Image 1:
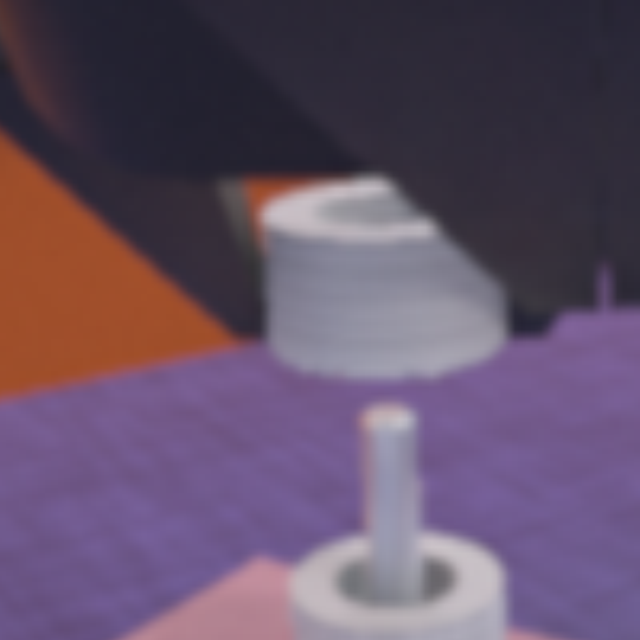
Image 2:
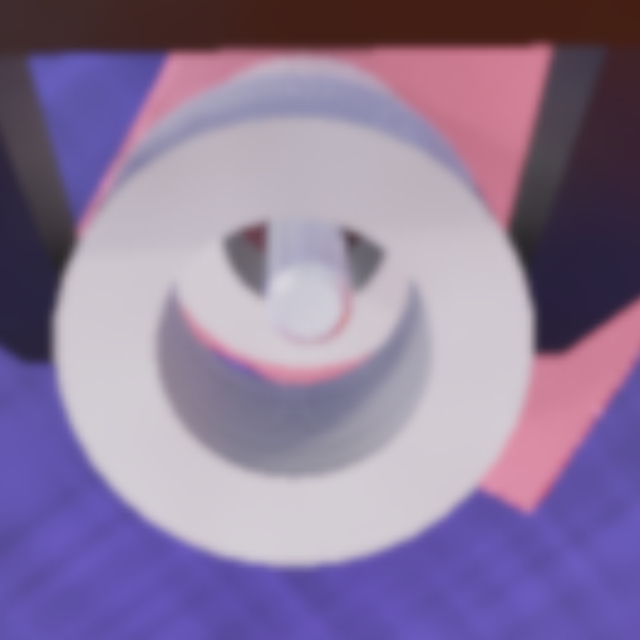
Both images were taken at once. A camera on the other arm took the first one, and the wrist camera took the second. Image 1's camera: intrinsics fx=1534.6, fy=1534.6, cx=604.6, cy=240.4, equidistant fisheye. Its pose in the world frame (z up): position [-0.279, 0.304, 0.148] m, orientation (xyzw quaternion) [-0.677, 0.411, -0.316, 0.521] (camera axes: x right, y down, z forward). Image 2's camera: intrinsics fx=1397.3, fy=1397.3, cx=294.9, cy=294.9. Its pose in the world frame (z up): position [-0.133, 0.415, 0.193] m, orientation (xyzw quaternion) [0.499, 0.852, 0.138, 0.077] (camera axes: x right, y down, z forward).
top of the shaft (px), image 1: (387, 412)
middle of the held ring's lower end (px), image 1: (388, 338)
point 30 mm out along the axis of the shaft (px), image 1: (379, 229)
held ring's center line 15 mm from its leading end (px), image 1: (384, 242)
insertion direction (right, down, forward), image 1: [0.00, 0.97, 0.26]
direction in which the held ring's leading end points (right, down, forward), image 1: [0.00, 0.97, 0.26]
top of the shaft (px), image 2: (309, 308)
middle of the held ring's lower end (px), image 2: (293, 272)
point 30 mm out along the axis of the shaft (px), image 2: (315, 428)
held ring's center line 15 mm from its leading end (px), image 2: (294, 329)
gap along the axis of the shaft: 15.2 mm
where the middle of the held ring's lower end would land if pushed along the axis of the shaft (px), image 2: (292, 227)
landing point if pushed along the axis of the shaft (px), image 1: (392, 432)
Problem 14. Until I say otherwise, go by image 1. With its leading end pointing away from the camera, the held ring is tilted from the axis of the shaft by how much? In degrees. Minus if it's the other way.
0
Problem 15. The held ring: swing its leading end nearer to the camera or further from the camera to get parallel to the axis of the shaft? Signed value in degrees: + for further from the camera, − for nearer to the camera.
0
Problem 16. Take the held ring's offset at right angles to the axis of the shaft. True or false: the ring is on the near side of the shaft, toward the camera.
True
